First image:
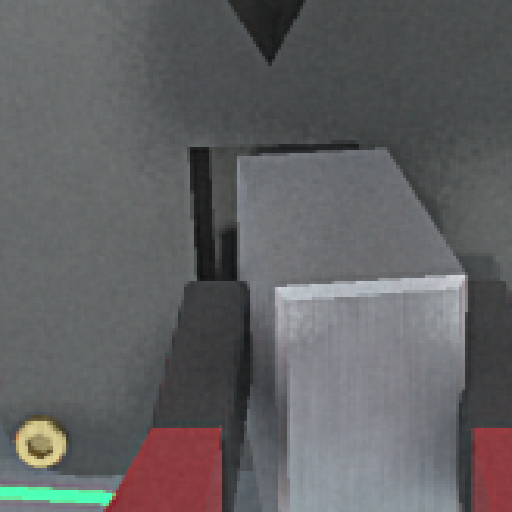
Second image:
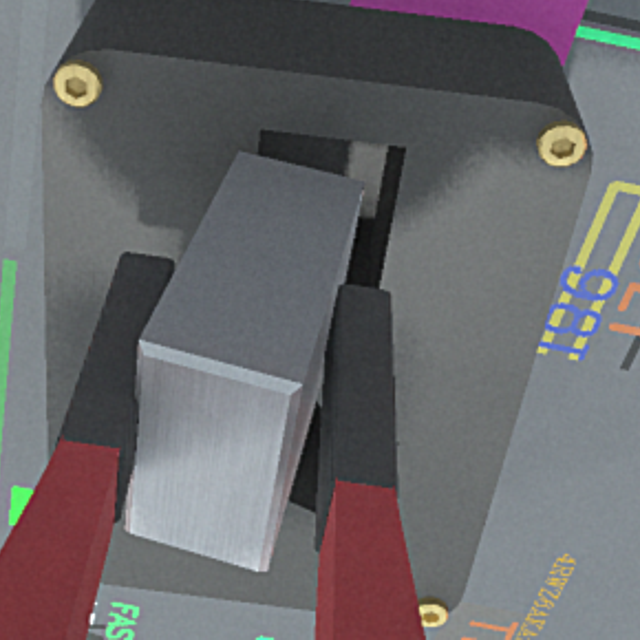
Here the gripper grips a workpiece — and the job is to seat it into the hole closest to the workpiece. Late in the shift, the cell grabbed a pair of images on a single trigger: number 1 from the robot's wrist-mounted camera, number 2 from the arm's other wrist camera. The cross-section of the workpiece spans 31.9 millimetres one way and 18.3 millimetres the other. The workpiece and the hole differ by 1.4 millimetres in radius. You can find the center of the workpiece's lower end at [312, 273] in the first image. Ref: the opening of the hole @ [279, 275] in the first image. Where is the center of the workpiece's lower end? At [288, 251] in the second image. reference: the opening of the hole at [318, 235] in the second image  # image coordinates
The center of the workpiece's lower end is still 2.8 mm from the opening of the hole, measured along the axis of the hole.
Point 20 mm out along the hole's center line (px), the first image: [271, 348]
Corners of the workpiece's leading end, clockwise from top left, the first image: [244, 161], [376, 154], [377, 381], [248, 391]
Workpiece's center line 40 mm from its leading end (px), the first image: [370, 432]
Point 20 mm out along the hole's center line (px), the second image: [312, 325]
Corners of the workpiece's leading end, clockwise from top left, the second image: [246, 154], [358, 181], [326, 339], [226, 312]
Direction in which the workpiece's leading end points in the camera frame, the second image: [0.23, -0.47, 0.85]
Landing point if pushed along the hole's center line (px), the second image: [289, 239]
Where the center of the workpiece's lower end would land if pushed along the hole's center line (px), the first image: [312, 264]

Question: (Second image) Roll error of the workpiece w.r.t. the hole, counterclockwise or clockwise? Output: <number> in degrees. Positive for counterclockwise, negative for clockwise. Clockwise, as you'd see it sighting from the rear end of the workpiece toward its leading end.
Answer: -2

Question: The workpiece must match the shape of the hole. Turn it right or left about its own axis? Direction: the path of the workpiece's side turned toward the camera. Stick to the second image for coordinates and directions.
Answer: Left

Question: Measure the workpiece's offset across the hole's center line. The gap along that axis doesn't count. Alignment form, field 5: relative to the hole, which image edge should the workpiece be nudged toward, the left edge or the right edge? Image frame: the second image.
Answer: Right edge

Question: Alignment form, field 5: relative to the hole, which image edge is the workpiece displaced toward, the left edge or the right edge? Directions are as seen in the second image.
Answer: Left edge

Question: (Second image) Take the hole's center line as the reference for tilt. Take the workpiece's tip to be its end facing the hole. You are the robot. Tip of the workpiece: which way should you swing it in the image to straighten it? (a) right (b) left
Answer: b

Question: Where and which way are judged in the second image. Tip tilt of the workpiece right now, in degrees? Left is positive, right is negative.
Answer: -9°

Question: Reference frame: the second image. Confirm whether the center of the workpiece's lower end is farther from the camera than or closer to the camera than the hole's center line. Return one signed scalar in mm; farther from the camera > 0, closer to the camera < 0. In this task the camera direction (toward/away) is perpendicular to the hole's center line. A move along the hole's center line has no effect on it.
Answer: +1
